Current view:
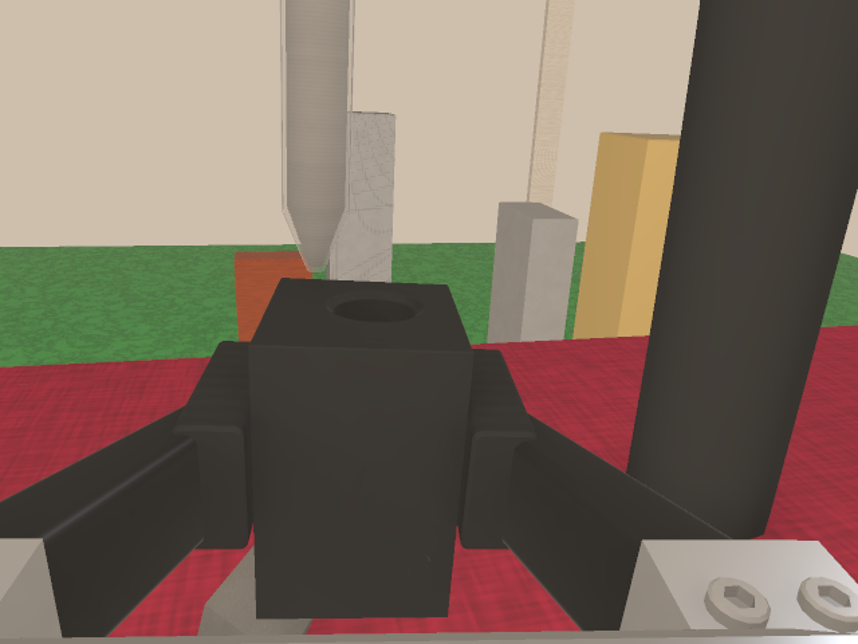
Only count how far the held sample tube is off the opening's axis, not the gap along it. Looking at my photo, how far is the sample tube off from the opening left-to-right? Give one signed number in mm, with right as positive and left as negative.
-9.0 mm

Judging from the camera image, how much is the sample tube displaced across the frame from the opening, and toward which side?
9.0 mm toward the left

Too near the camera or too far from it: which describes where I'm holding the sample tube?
Too far from it.
